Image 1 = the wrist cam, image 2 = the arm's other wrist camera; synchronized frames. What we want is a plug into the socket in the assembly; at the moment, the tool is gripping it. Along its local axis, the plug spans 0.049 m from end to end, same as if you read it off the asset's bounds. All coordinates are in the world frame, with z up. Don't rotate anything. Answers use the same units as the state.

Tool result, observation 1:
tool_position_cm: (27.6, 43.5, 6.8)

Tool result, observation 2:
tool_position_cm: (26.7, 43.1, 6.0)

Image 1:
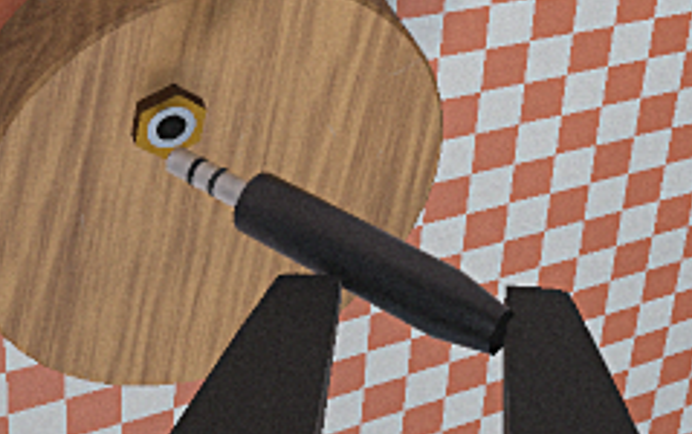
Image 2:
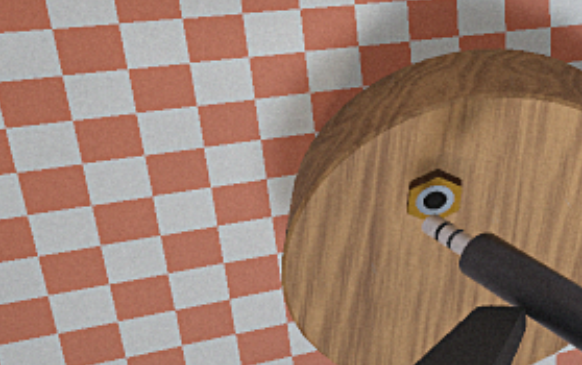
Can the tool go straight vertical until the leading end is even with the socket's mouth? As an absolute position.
(26.7, 43.1, 5.4)
